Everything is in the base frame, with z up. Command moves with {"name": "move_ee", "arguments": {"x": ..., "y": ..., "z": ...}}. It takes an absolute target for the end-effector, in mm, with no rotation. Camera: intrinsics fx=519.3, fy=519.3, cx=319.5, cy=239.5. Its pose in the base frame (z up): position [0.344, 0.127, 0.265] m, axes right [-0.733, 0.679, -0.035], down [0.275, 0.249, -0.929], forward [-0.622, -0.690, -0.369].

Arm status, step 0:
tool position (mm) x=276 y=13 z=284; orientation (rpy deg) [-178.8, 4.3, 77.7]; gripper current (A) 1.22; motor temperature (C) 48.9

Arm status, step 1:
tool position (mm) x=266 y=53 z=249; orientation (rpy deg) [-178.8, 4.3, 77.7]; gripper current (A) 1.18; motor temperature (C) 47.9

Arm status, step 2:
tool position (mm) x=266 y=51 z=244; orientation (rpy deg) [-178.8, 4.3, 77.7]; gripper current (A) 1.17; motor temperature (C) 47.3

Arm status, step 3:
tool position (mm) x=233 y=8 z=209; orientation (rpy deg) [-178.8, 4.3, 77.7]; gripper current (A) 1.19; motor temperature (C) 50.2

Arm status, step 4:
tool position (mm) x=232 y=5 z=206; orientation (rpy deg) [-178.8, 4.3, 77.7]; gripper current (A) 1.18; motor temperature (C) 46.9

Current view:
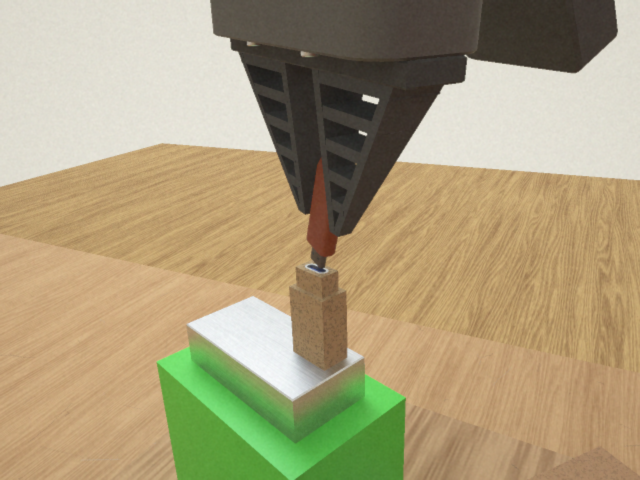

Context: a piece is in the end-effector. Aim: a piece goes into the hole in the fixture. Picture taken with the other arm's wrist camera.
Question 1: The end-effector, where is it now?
x=232 y=5 z=206
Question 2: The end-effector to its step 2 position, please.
{"name": "move_ee", "arguments": {"x": 266, "y": 51, "z": 244}}
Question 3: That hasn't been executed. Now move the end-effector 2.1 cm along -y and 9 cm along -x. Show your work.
Now at x=232 y=5 z=206
Move by x=-90 y=-21 z=0
x: 232 - 90 = 142
y: 5 - 21 = -16
z: 206 + 0 = 206
So: {"name": "move_ee", "arguments": {"x": 142, "y": -16, "z": 206}}
